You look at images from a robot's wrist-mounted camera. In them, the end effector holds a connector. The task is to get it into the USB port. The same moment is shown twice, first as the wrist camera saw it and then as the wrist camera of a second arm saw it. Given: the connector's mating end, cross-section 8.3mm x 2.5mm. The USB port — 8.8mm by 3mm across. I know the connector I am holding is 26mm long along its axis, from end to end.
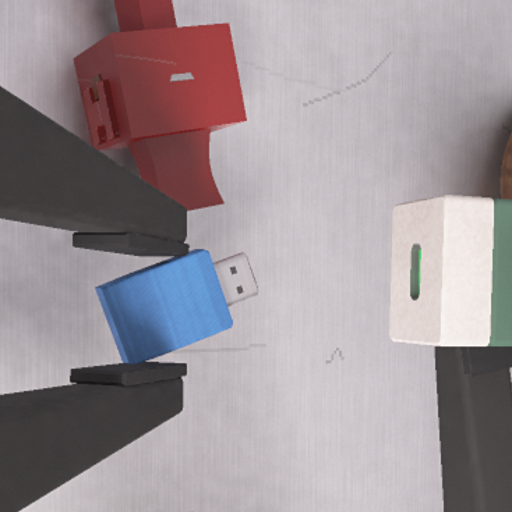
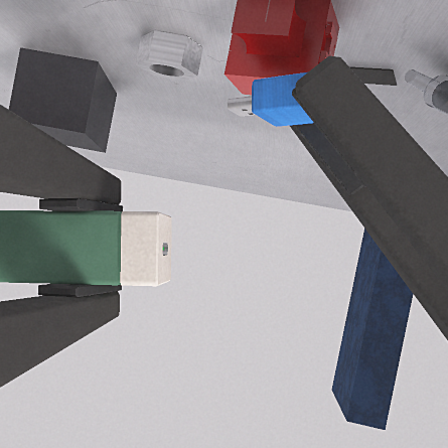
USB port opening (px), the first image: (415,271)
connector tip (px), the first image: (251,273)
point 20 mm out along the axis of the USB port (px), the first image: (291,266)
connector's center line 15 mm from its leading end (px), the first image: (174,303)
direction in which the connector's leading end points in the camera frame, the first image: [0.89, -0.36, 0.29]
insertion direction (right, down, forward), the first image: [0.94, 0.01, 0.34]
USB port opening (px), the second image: (165,248)
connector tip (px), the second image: (233,107)
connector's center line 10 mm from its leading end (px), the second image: (276,102)
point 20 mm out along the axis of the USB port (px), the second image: (254,250)
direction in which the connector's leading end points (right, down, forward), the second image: [-0.86, -0.01, 0.50]
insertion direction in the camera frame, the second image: [-0.99, -0.02, 0.14]
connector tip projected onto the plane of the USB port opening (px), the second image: (167,109)
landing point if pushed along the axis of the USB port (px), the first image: (328,276)

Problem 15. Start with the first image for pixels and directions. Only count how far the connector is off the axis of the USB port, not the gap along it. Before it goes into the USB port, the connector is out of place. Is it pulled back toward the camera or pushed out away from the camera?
Pushed out

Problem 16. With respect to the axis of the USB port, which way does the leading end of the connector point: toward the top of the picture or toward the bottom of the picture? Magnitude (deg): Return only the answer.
22° up

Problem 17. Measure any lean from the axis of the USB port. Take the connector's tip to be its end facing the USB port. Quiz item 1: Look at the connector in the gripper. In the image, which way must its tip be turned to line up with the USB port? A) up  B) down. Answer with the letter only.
B

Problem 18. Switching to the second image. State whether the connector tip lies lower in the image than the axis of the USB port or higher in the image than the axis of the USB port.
higher

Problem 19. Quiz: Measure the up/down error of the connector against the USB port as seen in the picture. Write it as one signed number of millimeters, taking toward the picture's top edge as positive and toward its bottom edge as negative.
+32 mm

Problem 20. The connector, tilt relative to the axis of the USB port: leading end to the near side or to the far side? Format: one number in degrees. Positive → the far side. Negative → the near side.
22

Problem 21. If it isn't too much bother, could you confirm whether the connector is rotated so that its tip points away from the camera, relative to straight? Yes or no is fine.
Yes
